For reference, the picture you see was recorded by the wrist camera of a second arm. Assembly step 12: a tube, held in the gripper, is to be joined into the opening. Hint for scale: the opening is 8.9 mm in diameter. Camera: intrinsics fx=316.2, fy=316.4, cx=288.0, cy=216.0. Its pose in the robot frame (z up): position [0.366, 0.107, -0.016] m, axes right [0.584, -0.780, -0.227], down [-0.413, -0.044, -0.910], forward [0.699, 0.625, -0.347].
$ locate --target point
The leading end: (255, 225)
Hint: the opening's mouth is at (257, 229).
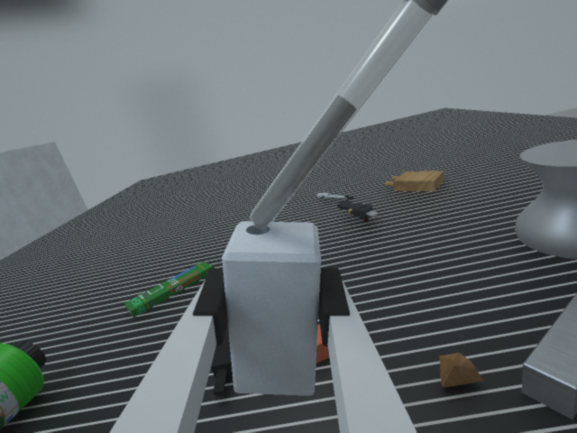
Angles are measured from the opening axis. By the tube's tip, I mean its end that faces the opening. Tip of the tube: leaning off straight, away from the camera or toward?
Away

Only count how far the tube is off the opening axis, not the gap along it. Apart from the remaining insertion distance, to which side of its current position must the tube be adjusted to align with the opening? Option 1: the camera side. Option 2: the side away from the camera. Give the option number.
1

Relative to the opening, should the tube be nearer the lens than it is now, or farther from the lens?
Nearer

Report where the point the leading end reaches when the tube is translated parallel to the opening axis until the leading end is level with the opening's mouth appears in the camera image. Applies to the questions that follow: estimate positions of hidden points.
(255, 227)

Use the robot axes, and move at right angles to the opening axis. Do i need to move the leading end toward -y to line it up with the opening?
Yes

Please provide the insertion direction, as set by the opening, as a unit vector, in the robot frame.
[-0.11, 0.20, -0.97]

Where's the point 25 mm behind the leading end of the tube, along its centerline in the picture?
(293, 175)

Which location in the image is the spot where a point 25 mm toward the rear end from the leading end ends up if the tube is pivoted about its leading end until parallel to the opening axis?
(252, 159)

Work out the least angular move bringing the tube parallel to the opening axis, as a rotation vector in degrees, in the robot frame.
[-33, -13, 1]

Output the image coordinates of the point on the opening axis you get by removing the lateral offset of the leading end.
(257, 227)

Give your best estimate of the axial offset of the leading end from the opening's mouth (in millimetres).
1

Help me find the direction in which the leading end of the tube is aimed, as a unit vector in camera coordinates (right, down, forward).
[-0.56, 0.70, 0.45]

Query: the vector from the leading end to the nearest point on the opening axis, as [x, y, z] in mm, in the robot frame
[-0.8, -1.8, -0.3]

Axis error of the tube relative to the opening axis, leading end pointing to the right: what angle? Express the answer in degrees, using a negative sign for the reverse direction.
-32

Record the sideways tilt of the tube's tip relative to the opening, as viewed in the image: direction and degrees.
Left, 32°
